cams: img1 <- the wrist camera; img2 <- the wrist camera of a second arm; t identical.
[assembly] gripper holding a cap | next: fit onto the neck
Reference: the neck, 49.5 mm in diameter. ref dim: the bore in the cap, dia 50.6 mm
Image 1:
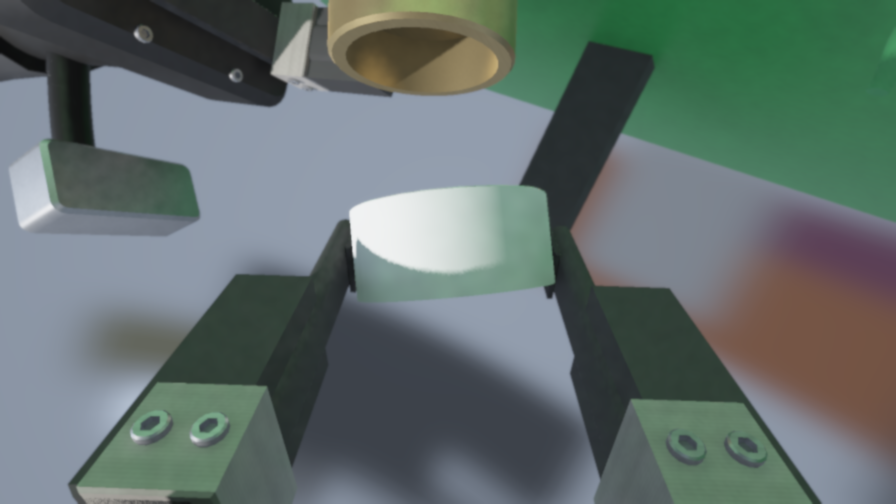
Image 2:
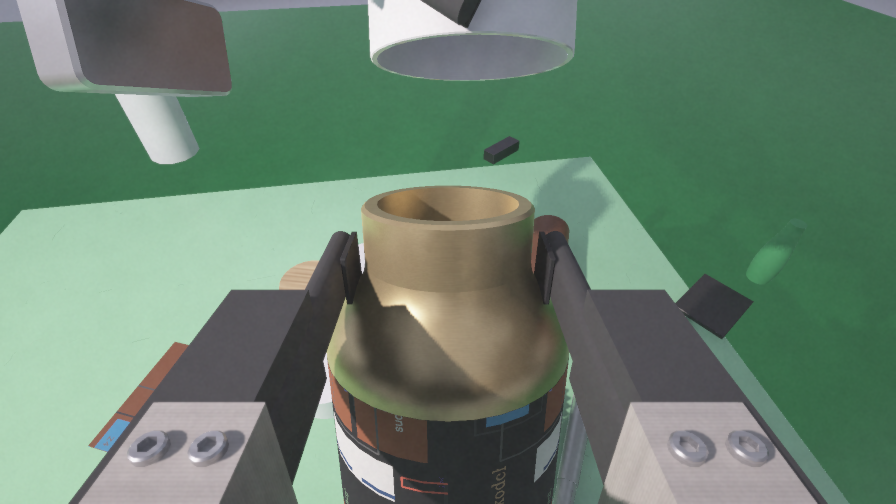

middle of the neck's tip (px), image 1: [422, 65]
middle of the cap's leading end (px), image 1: [447, 205]
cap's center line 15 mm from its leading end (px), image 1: [452, 258]
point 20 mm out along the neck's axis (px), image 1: [420, 139]
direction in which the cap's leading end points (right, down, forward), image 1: [-0.09, -0.99, 0.04]
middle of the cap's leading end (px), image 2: [471, 62]
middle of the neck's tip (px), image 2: [447, 201]
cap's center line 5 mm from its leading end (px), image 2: [471, 42]
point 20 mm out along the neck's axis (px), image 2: [447, 129]
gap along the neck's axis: 37.2 mm
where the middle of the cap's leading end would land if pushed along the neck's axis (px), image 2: [468, 196]
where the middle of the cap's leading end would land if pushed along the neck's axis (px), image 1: [452, 71]
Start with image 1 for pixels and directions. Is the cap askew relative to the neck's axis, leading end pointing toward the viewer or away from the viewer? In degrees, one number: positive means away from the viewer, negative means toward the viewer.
4
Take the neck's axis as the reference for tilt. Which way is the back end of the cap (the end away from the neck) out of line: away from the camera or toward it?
Toward it
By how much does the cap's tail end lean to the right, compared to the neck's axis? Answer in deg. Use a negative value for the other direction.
7
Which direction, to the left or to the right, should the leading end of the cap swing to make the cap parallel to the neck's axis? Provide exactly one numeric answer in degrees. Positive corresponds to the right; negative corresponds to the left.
7
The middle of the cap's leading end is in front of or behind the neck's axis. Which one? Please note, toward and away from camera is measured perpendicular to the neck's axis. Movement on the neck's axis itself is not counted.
behind
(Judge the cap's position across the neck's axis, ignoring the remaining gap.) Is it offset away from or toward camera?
Away
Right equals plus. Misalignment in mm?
8.2 mm
